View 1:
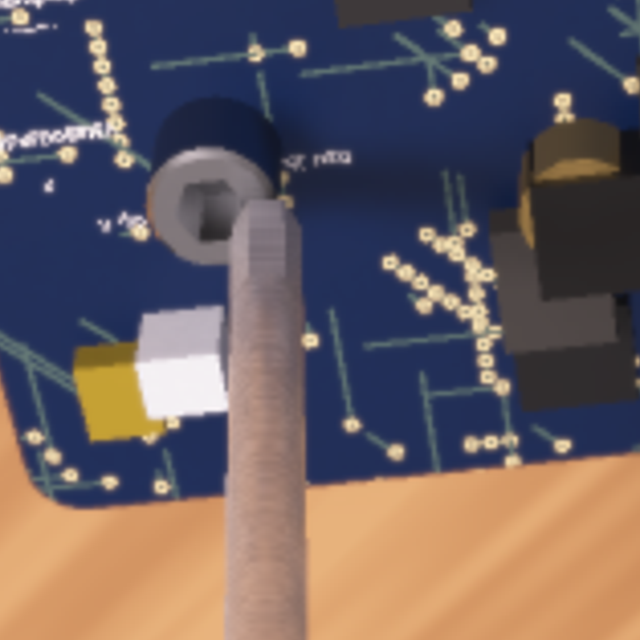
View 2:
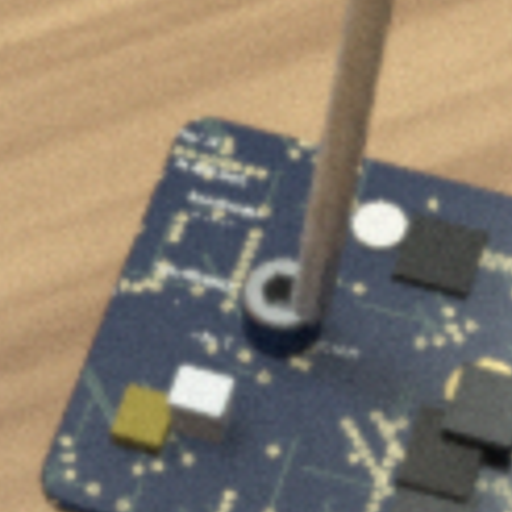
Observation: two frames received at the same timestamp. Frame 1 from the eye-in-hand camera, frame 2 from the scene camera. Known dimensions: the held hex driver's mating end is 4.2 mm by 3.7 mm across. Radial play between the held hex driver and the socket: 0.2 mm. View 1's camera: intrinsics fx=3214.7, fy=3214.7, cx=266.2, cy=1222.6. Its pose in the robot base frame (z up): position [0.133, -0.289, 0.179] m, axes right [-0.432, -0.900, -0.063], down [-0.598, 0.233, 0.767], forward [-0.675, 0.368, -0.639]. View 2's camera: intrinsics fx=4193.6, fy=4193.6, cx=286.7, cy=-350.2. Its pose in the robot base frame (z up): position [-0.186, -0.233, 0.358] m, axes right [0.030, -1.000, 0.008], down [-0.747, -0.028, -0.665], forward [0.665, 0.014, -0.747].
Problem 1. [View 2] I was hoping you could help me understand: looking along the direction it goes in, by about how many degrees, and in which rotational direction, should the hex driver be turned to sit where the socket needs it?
10° counterclockwise

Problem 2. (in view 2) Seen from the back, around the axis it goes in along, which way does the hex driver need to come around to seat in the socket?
Counterclockwise

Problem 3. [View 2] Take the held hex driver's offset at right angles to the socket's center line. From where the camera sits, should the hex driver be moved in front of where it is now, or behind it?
behind

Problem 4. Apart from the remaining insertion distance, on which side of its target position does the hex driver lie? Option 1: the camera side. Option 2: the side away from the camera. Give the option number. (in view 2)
1

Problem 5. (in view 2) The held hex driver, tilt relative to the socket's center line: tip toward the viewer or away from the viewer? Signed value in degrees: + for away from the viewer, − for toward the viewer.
-4

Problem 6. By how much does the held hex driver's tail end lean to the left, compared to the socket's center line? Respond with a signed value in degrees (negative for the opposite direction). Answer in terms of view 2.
-6

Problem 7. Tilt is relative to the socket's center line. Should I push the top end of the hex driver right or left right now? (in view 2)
Left

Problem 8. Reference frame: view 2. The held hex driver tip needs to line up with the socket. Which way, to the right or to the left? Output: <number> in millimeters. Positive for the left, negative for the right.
+2.7
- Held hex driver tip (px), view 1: [266, 226]
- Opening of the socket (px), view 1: [211, 211]
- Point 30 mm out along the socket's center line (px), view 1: [170, 524]
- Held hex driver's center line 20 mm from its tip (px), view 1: [266, 393]
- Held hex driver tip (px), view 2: [310, 307]
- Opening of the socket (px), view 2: [282, 291]
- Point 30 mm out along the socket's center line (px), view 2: [285, 113]
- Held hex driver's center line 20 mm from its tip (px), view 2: [335, 179]
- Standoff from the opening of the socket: 0.4 mm
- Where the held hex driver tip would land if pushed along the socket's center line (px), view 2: [310, 309]
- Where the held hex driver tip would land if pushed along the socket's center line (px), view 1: [266, 222]
